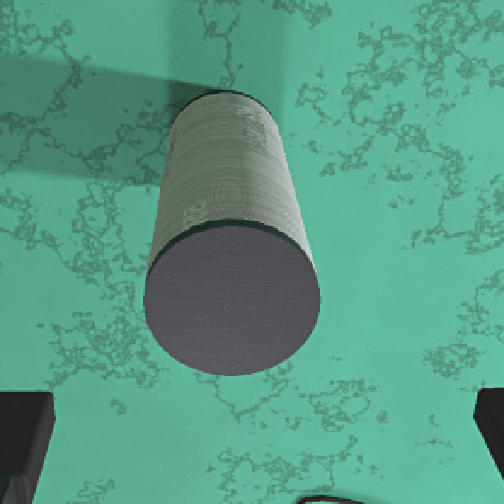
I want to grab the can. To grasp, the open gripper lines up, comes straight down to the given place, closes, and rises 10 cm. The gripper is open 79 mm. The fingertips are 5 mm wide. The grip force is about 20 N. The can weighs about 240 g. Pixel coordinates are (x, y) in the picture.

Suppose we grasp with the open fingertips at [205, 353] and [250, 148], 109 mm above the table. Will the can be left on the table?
No
